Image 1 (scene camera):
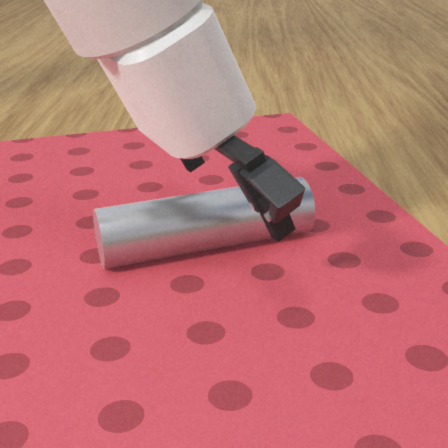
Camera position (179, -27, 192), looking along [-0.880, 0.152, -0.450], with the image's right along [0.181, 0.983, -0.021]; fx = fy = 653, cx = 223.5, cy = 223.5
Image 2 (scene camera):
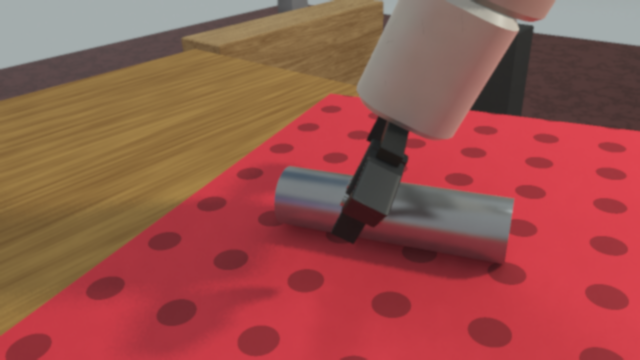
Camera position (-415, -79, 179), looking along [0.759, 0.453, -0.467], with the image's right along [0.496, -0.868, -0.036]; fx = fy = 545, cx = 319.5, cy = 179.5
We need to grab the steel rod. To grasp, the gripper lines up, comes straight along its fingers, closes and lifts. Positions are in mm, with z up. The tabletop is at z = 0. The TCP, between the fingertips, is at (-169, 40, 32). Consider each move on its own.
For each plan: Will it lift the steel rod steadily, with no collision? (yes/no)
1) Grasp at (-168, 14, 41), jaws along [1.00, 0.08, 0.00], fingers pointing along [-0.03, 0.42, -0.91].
no
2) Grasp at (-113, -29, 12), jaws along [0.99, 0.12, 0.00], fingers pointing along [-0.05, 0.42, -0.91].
no
